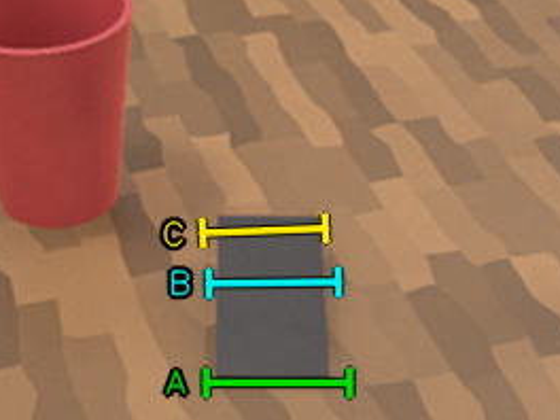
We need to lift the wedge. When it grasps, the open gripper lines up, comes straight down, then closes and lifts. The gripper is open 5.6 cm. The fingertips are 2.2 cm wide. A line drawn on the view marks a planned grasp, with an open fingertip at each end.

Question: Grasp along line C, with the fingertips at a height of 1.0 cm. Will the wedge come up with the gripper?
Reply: Yes
